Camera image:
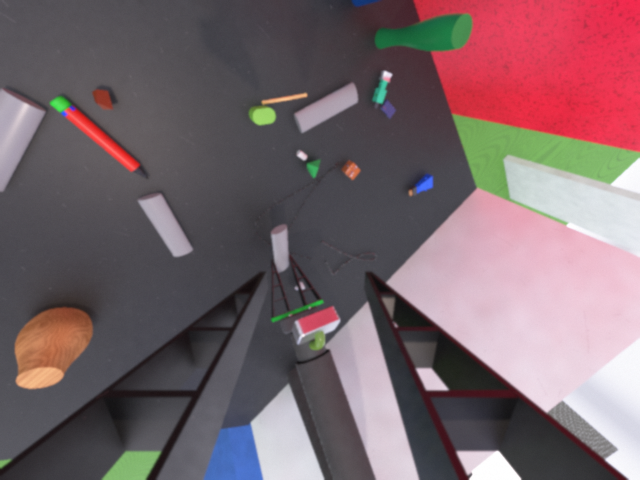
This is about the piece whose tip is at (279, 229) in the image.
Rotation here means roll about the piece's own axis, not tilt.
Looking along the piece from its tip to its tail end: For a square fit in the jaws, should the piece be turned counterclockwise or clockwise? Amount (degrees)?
clockwise, 19°
